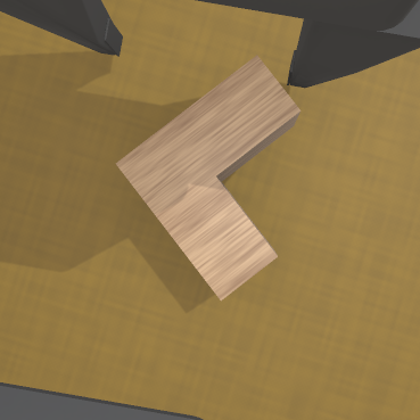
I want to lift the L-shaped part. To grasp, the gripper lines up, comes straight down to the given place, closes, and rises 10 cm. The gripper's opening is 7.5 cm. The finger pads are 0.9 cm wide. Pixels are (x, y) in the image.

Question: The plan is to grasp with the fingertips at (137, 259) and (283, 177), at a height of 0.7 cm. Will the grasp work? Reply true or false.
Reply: true
